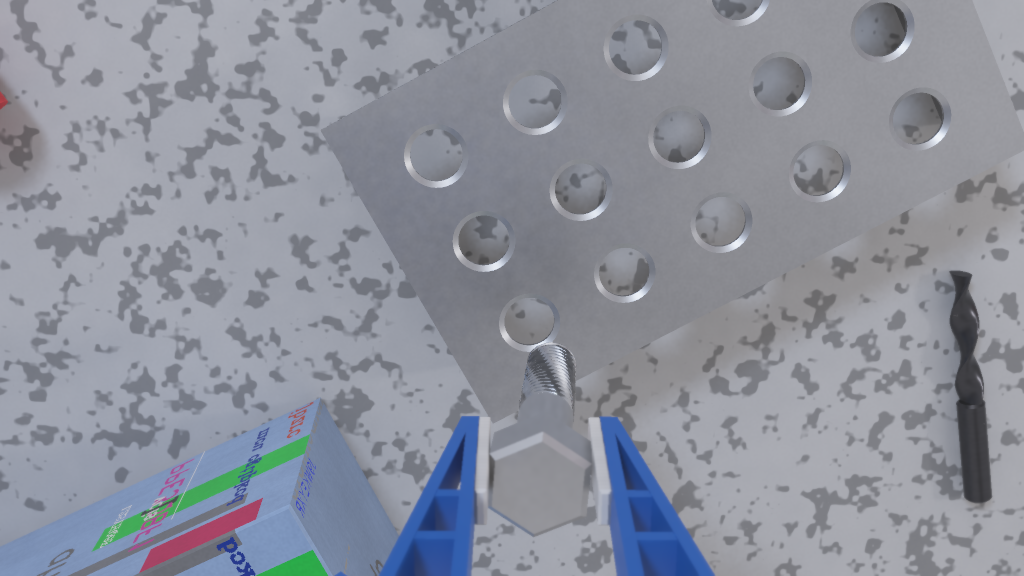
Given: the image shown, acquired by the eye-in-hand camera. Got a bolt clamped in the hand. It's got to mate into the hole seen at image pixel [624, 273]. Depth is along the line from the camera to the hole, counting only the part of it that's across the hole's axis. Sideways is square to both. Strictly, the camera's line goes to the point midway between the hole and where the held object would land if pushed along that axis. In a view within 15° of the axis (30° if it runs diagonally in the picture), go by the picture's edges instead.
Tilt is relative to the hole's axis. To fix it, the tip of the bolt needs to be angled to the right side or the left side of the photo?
It needs to be angled to the left side.

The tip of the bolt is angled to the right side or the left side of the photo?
It is angled to the right side.

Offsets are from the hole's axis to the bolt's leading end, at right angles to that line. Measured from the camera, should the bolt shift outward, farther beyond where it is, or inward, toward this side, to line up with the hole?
Inward

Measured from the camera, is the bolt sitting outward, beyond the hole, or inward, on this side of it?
Outward

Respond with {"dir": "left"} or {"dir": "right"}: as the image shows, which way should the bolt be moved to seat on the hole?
{"dir": "right"}

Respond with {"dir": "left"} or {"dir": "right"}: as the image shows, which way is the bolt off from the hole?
{"dir": "left"}
